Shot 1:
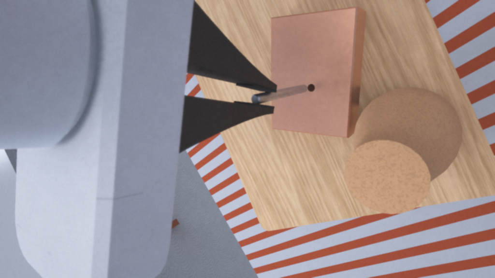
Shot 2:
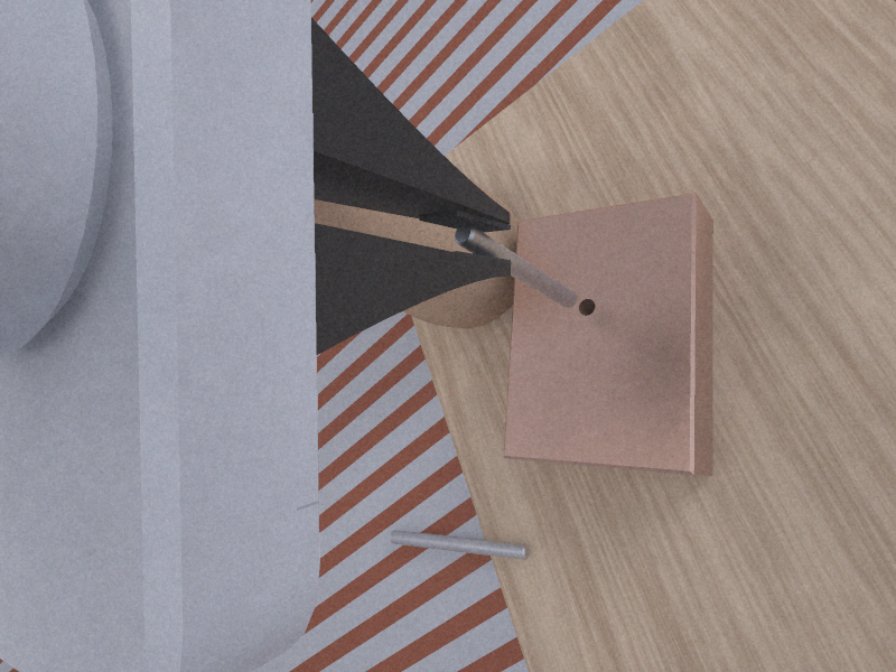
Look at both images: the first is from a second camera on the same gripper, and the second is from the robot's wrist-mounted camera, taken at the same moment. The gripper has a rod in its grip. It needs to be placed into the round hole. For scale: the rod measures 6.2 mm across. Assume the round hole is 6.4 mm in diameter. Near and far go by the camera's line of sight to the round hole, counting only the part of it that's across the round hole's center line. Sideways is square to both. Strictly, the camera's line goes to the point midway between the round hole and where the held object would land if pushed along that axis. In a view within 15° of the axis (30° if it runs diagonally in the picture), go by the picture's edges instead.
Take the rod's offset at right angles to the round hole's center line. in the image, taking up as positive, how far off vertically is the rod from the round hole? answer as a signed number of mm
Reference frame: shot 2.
-0.9 mm
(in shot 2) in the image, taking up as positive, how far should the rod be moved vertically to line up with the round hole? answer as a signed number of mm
+0.9 mm
